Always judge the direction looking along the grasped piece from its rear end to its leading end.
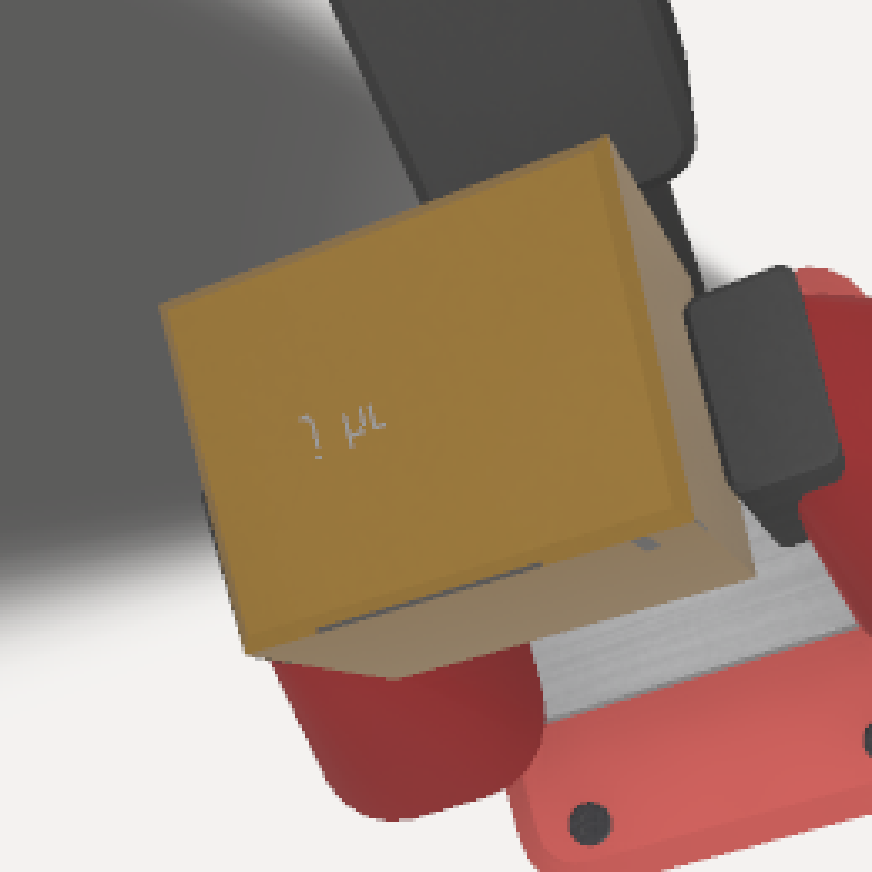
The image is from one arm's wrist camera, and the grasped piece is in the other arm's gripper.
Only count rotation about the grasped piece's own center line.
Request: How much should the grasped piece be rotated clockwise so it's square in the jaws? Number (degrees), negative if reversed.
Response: 2
